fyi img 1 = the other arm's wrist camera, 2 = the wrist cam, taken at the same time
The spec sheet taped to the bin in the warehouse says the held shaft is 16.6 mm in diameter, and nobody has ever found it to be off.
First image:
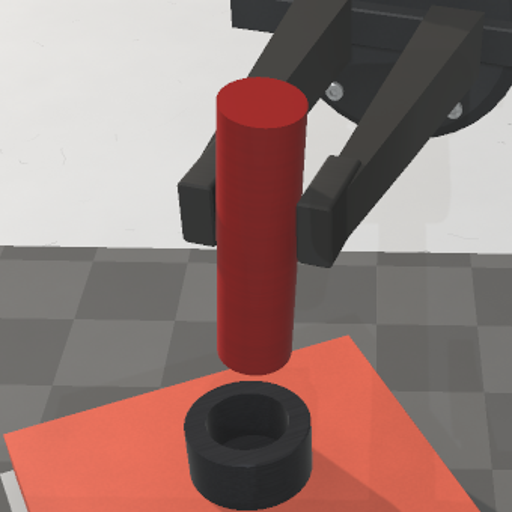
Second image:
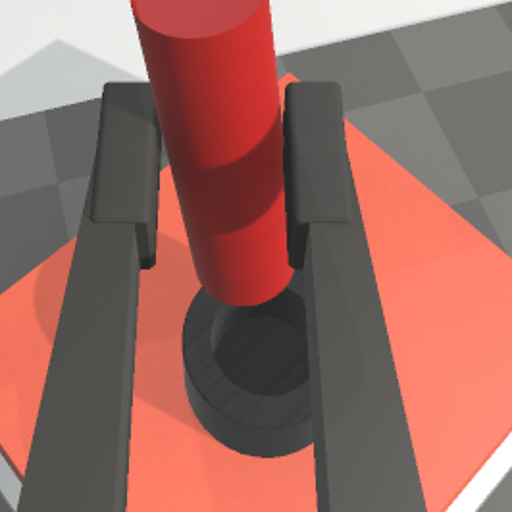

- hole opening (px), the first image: (247,420)
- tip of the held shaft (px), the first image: (254,349)
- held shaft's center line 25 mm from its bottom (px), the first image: (257,261)
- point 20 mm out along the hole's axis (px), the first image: (242,356)
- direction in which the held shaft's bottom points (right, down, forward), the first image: [-0.10, 0.66, 0.75]
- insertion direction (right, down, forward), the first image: [-0.01, 0.72, 0.69]
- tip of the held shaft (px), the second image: (245,257)
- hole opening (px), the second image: (267,337)
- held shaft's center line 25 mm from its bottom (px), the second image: (229,167)
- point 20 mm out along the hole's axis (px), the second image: (271,287)
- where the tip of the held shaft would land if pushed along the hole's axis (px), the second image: (242,323)
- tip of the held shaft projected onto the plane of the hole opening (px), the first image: (260,431)
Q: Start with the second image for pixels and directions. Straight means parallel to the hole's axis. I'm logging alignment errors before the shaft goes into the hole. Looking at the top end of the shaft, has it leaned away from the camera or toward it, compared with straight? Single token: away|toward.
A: away
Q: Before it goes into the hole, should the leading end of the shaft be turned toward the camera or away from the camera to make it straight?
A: away
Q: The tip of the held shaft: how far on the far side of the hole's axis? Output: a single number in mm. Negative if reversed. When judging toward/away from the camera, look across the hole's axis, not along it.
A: 2
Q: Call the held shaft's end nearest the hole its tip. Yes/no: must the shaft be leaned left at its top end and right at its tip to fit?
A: no
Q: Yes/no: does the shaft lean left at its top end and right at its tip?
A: yes
